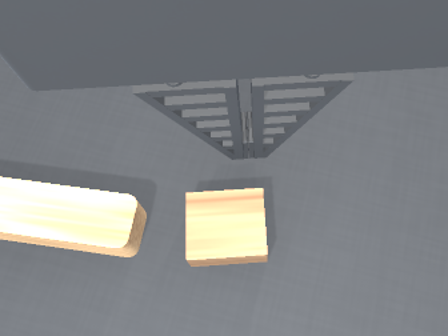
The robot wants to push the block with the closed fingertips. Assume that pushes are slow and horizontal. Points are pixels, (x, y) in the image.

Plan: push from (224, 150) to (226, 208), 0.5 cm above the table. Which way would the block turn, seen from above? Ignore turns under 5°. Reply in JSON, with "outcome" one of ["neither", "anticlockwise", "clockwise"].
{"outcome": "neither"}
